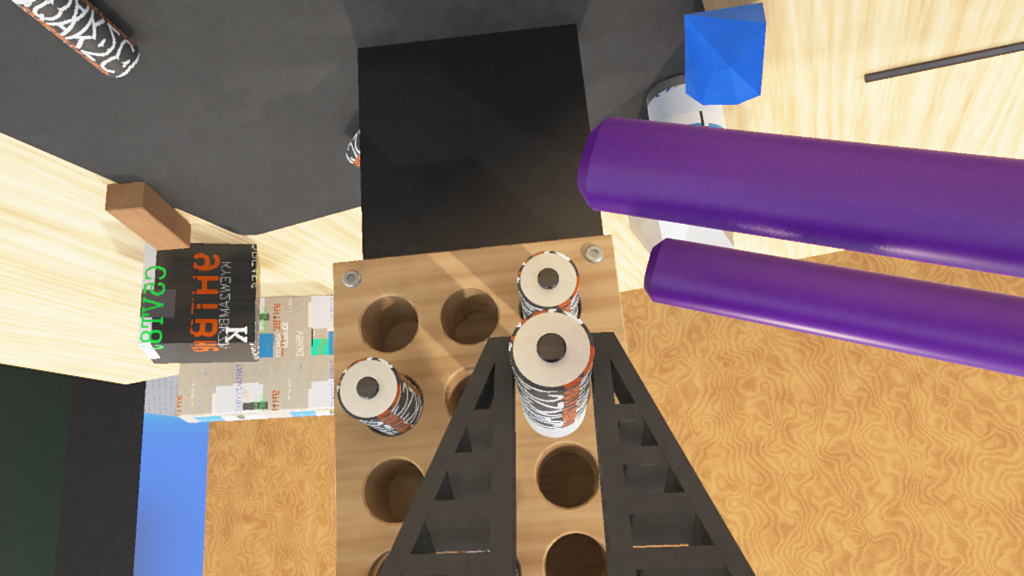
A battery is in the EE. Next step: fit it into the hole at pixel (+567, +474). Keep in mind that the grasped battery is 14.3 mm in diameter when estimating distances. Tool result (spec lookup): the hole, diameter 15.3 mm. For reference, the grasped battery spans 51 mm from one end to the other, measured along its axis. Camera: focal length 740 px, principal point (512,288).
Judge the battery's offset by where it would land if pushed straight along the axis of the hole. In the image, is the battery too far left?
Yes
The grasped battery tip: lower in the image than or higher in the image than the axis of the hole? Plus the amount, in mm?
14.5 mm higher
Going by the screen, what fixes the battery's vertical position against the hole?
Bring it lower
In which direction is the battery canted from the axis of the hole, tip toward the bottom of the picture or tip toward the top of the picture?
Down
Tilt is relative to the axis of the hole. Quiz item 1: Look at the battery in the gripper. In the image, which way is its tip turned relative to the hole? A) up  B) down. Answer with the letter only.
B
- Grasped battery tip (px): (554,406)
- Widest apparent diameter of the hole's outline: 65 px
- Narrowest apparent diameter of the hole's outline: 63 px
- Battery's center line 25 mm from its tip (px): (553,382)
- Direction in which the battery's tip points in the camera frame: [0.06, 0.34, 0.94]
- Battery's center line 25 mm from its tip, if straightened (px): (552,388)
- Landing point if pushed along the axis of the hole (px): (555,414)
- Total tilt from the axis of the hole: 3 degrees
